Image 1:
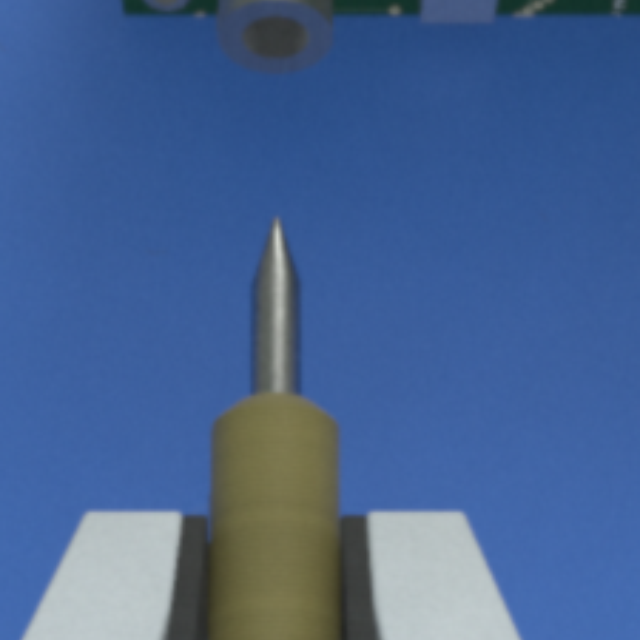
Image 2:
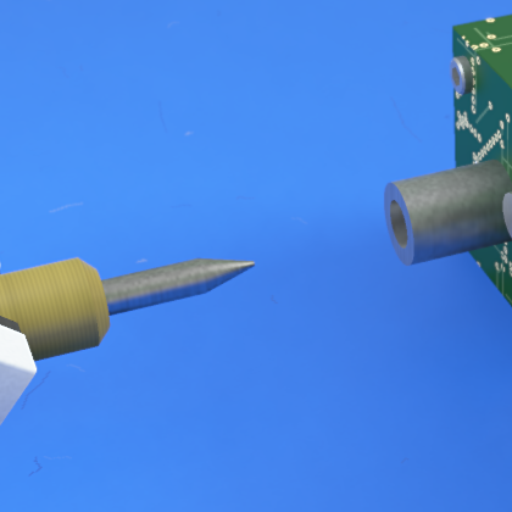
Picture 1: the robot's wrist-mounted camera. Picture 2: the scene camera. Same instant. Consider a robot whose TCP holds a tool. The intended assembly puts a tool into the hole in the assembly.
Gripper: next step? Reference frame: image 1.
Shift the tool 1 mm toward the viewer. Then push it straight in.
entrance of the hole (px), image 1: [275, 37]
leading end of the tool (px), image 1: [276, 219]
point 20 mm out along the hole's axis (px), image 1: [274, 200]
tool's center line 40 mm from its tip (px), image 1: [274, 591]
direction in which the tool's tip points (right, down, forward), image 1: [0.00, -0.93, 0.36]
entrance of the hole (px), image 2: [398, 224]
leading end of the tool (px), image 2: [253, 263]
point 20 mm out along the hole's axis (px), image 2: [264, 254]
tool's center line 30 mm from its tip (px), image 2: [40, 312]
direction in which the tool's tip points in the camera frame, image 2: [0.93, -0.22, 0.29]
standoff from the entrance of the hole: 22 mm
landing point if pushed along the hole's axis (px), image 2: [399, 230]
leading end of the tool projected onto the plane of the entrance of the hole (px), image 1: [277, 43]
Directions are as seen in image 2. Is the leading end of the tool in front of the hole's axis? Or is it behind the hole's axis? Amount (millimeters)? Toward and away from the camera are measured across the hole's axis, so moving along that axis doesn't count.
0 mm
